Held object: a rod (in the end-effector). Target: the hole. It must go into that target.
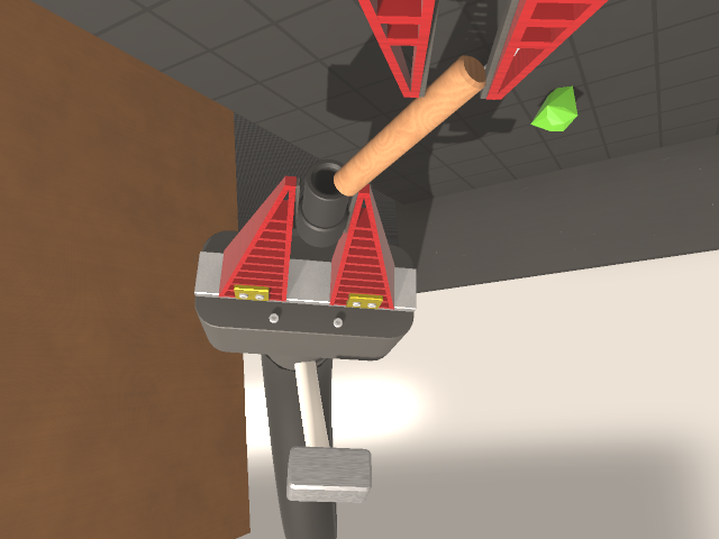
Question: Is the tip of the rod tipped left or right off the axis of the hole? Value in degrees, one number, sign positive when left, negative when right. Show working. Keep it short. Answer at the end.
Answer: Tip at (344, 184)
50 mm back along its center line: (436, 104)
If it were straight, that would be at (367, 93)
The difference has a component of 71.2 px right
At about 3.69 px/mm, that's 71.2 / 3.69 = 19.3 mm
Its rear end leans asin(19.3 / 50) = 23° that way, so its tip points left
Answer: 23
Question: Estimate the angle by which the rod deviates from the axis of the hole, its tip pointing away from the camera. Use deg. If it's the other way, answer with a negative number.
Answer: -7
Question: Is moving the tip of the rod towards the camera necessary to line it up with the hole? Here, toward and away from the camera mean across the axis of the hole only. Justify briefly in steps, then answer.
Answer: Tip at (344, 184), hole at (329, 179)
Gap along the axis ≈ 3.2 mm
Pushed straight in, it lands at (343, 188)
Its miss has a component of 6.1 px towards the camera
Scale that way ≈ 2.52 px/mm
Offset = 6.1 / 2.52 = 2.4 mm
Answer: No
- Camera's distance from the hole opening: 20.5 cm
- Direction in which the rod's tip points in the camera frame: [-0.53, 0.33, 0.78]
